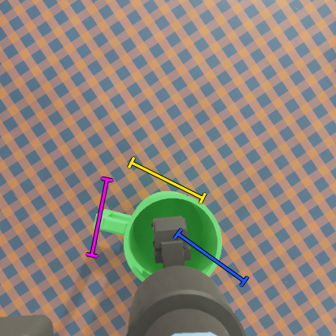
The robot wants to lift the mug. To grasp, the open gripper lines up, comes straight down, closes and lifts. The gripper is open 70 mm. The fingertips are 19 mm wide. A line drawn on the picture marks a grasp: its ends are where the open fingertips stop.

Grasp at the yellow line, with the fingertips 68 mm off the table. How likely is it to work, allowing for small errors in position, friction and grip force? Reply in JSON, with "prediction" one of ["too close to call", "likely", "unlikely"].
{"prediction": "unlikely"}
